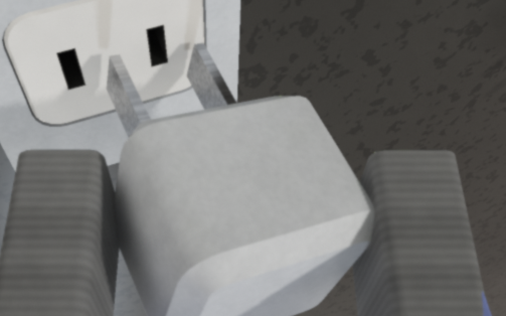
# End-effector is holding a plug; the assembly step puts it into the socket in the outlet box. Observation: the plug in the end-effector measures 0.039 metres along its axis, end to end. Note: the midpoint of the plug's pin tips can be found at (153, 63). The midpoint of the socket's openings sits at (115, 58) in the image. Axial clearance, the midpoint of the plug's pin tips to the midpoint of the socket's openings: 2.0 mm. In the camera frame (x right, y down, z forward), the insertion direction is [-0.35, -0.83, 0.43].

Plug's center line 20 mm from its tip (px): (208, 172)
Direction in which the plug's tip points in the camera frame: [-0.40, -0.83, 0.39]
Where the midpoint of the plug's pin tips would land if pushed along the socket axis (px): (149, 54)
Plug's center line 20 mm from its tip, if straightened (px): (200, 172)
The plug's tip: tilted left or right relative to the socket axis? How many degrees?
3.2° left
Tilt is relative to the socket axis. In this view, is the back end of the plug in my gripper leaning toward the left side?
No
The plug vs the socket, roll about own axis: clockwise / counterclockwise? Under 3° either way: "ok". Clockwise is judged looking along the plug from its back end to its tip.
Clockwise
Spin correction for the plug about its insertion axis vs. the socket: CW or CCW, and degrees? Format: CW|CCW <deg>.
CCW 13.2
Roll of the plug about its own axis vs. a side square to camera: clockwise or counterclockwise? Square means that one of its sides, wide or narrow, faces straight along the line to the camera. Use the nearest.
Clockwise
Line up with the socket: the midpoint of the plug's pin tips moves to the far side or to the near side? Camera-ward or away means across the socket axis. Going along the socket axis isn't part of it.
Near side
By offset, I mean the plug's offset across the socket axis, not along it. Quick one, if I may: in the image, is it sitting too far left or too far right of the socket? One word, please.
right
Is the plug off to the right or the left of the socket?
It's off to the right.
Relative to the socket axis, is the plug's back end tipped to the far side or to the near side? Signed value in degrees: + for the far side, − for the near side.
2.6
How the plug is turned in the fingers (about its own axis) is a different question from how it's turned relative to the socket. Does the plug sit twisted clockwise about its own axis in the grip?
Yes
